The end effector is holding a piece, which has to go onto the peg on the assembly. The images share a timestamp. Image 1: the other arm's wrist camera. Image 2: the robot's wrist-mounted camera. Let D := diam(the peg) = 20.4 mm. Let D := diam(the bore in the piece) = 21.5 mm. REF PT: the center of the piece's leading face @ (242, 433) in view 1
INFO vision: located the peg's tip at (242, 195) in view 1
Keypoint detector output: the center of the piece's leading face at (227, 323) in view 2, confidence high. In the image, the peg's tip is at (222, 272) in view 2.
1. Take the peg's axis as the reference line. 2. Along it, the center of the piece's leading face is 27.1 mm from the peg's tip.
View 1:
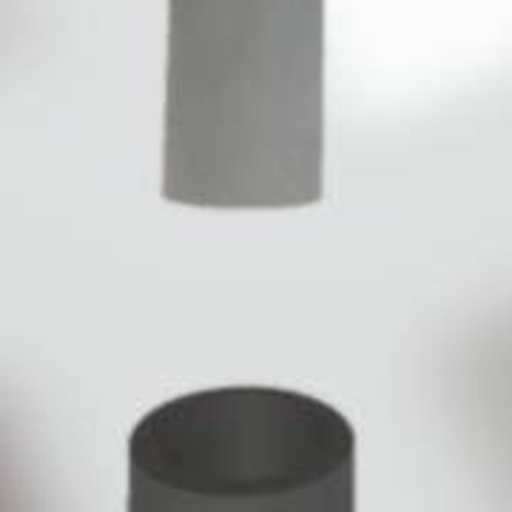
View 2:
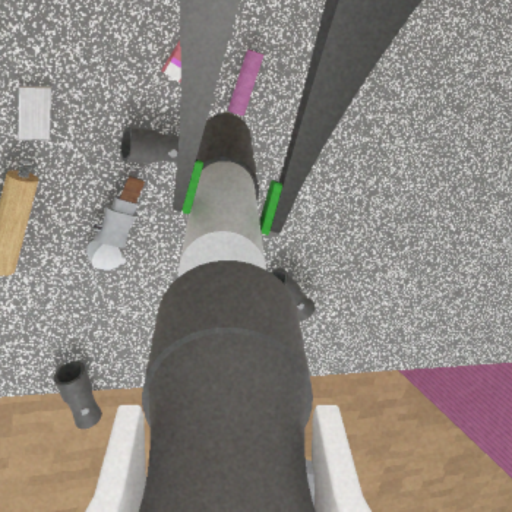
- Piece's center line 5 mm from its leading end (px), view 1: (242, 477)
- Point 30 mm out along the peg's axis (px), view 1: (235, 454)
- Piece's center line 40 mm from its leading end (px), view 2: (227, 493)
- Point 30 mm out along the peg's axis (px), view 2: (221, 338)
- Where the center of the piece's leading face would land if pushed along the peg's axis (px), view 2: (227, 266)
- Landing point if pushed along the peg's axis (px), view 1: (248, 197)
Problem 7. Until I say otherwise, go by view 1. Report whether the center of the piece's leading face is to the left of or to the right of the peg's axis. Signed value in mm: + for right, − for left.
1
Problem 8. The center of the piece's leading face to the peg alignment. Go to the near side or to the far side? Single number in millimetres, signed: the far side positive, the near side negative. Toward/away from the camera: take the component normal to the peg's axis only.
2
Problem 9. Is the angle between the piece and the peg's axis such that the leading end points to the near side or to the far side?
Near side
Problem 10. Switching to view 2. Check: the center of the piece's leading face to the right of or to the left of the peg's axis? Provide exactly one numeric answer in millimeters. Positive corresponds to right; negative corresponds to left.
1
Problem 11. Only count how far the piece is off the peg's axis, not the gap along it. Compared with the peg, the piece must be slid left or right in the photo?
Left
